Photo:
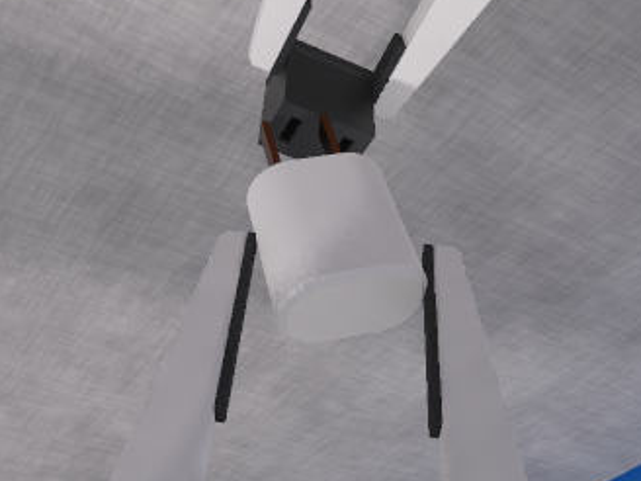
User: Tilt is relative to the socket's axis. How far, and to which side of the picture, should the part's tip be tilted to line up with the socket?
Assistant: 15° to the right

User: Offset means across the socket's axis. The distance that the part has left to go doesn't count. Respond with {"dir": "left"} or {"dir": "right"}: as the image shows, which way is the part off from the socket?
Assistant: {"dir": "left"}

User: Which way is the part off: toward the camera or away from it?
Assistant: Toward the camera, 5.1 mm.

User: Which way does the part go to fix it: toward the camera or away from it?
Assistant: Away from the camera, 5.1 mm.

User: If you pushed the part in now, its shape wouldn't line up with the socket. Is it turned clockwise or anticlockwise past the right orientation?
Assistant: It's turned anticlockwise past it.

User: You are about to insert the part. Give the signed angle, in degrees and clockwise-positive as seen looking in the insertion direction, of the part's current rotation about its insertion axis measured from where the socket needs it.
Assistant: -24°
